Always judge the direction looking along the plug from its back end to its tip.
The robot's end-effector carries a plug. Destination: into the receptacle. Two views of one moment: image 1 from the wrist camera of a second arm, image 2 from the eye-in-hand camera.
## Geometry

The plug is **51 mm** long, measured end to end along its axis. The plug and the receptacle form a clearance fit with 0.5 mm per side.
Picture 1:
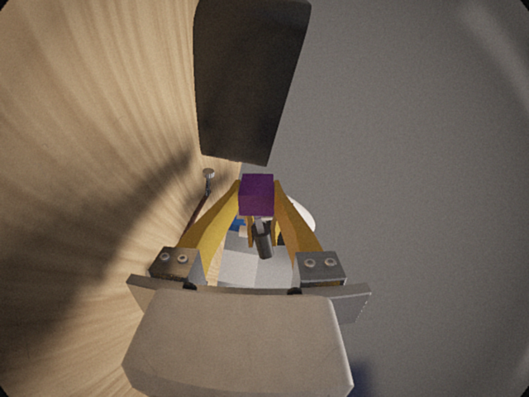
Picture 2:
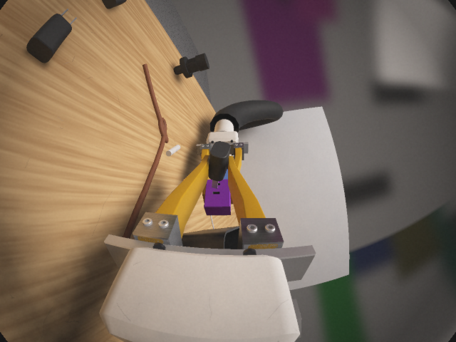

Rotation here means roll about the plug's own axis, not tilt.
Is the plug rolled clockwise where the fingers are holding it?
yes
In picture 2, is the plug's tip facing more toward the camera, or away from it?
away
